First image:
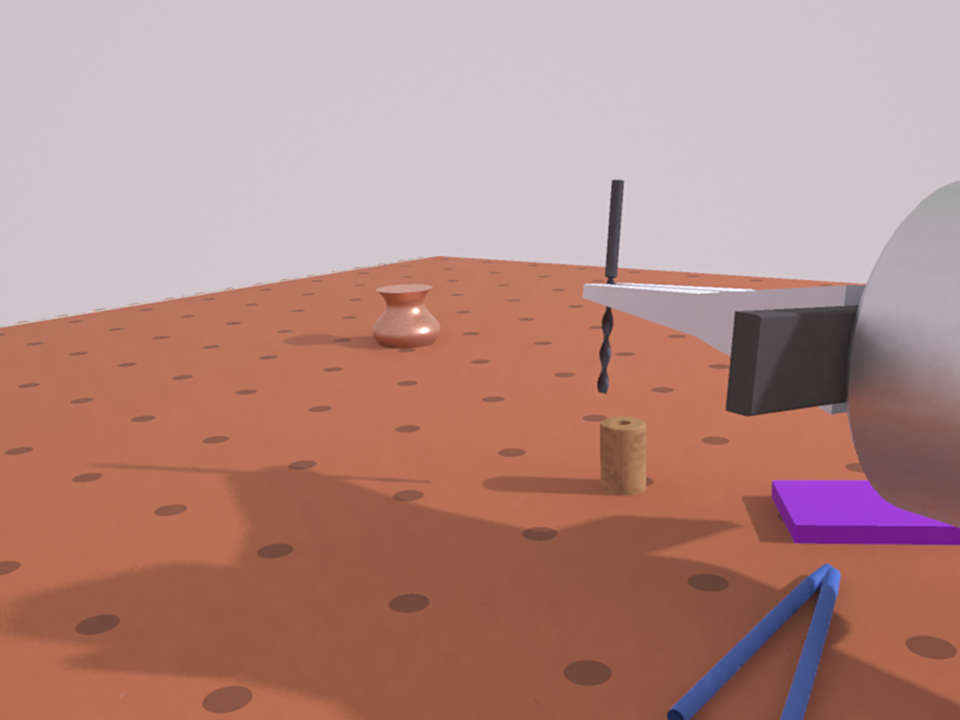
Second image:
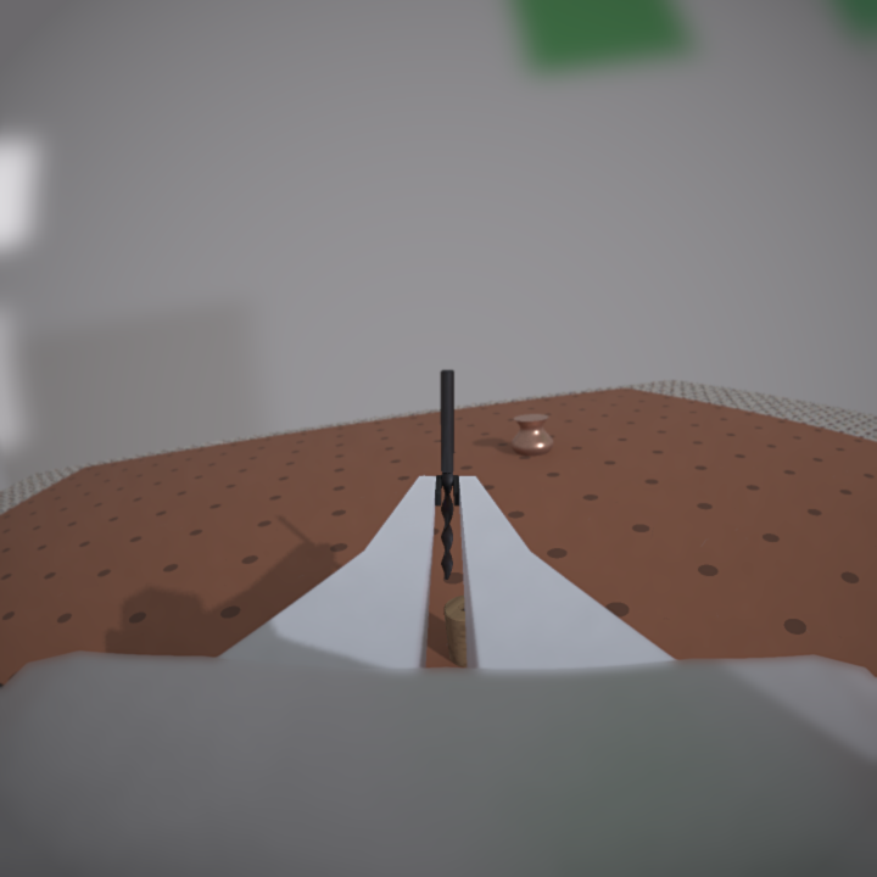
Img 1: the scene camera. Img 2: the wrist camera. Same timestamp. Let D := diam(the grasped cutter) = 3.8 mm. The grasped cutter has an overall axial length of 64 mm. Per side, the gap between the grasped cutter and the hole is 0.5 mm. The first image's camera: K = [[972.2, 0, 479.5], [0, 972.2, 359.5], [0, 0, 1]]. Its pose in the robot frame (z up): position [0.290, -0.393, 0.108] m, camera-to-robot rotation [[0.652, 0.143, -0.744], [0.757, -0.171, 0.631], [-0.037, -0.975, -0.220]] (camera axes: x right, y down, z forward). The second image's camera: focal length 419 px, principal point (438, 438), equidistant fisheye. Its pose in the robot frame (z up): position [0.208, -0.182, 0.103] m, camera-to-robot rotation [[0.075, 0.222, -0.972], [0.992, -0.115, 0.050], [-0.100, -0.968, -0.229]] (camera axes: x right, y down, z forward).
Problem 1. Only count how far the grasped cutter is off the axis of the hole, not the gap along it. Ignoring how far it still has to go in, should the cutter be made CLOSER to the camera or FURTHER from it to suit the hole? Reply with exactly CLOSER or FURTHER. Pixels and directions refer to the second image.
CLOSER
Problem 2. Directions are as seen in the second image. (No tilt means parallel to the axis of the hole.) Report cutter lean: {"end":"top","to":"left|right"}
{"end":"top","to":"right"}
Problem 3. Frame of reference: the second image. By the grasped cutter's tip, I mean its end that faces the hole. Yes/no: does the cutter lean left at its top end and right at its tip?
no
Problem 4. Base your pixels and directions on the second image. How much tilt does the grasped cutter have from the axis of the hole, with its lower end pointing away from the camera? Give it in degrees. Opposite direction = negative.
1
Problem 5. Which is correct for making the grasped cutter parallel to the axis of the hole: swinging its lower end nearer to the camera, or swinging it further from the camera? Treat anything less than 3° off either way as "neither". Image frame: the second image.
neither
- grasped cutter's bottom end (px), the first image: (602, 392)
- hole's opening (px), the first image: (622, 422)
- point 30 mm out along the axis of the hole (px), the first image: (622, 327)
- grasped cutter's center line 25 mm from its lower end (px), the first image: (608, 311)
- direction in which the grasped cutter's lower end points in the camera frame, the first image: [-0.05, 0.98, 0.18]
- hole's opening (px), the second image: (465, 606)
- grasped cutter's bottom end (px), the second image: (446, 576)
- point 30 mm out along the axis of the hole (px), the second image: (458, 524)
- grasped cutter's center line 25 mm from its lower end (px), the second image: (447, 505)
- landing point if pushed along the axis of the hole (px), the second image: (449, 601)
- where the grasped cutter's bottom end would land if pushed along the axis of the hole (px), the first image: (602, 423)
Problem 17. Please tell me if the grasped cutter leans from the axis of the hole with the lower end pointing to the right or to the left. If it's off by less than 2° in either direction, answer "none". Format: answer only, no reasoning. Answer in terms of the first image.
left
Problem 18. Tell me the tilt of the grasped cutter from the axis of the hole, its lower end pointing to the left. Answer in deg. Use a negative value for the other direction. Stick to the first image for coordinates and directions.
5
